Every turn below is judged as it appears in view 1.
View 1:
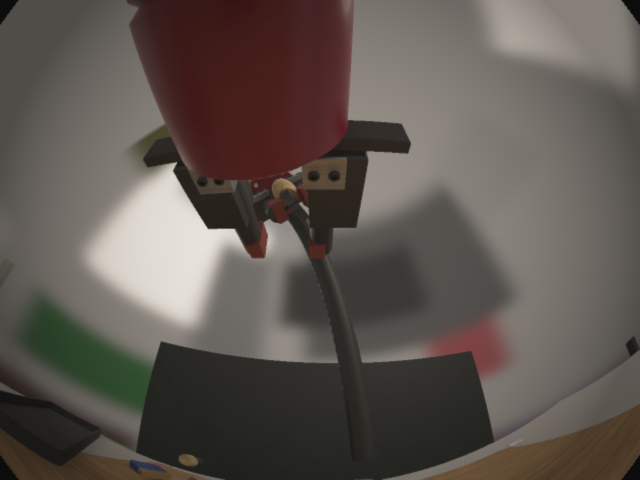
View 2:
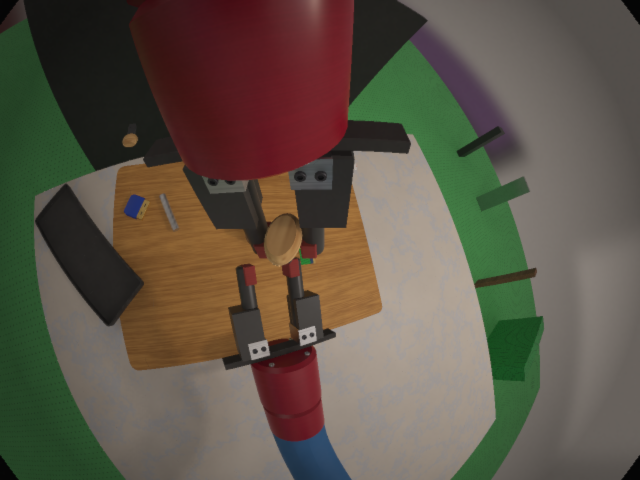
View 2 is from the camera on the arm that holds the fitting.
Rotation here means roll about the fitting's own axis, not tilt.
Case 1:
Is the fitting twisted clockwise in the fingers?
No

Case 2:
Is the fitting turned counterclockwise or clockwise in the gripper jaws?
Counterclockwise
